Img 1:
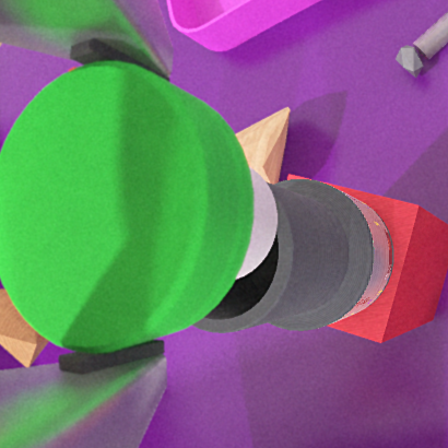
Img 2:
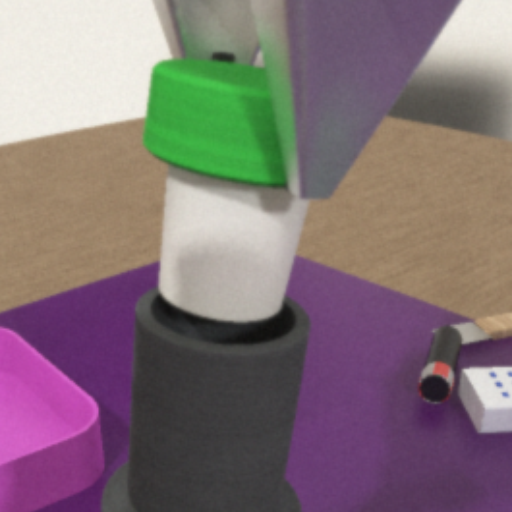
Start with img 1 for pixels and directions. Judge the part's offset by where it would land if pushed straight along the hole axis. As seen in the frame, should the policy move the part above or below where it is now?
Below
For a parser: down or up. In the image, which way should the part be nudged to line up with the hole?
down
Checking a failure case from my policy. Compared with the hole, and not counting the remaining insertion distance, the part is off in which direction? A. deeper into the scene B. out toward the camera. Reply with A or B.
B
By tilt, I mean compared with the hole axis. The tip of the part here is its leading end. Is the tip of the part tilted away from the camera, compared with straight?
Yes
